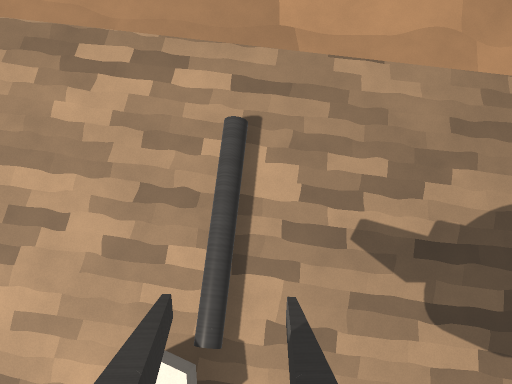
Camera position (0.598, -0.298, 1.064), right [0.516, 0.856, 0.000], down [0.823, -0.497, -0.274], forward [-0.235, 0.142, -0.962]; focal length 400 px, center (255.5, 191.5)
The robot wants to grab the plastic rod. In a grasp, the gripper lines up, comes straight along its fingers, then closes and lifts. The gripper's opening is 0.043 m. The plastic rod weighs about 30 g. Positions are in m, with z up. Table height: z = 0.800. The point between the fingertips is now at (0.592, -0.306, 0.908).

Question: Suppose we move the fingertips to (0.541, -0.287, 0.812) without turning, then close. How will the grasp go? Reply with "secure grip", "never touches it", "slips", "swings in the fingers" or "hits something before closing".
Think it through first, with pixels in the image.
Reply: Open fingertips: (190, 217) and (257, 219)
Their height above the table: 0.012 m
Way in: clear.
The fingers overlap it by 0.012 m from their tips.
Width at the pads: 0.016 m
Once gripped, the pads press on it about 5° from head-on.
Weight: about 30 g
Center of mass: (223, 225)
The pads can hold that.
Answer: secure grip

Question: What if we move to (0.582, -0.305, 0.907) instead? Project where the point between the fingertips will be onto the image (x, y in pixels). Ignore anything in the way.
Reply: (219, 279)

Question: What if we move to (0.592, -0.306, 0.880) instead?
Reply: (233, 306)

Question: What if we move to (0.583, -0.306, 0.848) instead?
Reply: (227, 289)

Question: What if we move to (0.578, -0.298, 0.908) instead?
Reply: (229, 260)

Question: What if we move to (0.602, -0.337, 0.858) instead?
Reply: (190, 357)

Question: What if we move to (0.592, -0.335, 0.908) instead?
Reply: (160, 348)

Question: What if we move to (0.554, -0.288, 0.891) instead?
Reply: (224, 207)
